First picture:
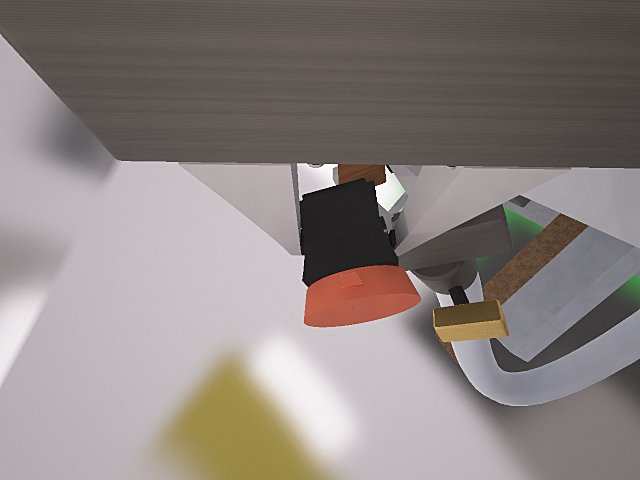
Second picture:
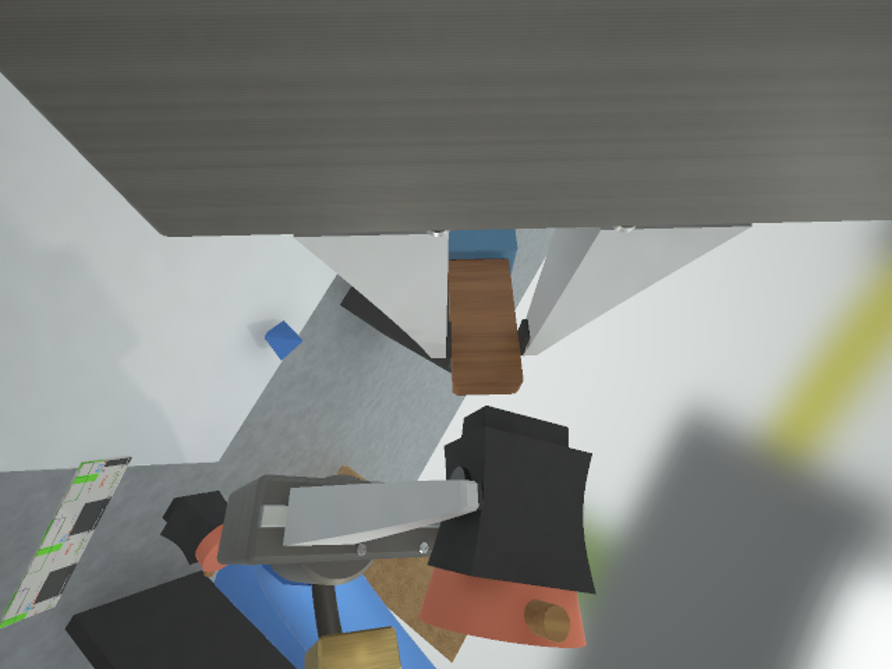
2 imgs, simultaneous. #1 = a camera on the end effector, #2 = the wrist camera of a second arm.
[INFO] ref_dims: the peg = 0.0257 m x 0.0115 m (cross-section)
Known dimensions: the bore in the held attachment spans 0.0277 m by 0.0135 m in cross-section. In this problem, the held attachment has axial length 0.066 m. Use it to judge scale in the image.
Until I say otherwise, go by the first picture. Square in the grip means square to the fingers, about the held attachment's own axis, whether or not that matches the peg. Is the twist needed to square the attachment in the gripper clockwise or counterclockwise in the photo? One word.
clockwise
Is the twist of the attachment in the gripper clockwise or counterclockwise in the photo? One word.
counterclockwise
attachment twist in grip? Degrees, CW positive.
-16°
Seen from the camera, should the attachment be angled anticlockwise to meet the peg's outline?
Yes
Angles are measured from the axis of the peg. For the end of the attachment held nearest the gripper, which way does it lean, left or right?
right
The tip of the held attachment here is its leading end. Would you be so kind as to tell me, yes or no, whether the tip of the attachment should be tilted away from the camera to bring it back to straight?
No
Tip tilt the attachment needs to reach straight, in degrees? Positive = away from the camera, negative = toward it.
-3°
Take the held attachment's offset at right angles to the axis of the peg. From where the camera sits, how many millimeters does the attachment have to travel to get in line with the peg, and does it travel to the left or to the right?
15 mm, to the right
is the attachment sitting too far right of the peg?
no
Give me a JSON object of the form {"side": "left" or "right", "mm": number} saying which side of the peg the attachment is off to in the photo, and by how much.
{"side": "left", "mm": 15}
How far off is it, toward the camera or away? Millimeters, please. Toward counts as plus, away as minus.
+4 mm
